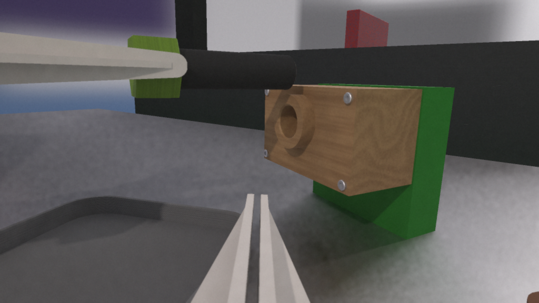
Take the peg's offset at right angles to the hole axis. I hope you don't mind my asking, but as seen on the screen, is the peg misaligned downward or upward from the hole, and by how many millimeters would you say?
Upward, 33.2 mm

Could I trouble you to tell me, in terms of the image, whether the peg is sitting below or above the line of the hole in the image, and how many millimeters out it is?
Above, 33.2 mm

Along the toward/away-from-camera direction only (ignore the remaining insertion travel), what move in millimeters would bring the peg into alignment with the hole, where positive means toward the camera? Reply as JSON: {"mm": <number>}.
{"mm": -2.6}

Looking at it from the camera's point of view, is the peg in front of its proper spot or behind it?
front

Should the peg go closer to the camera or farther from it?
Farther
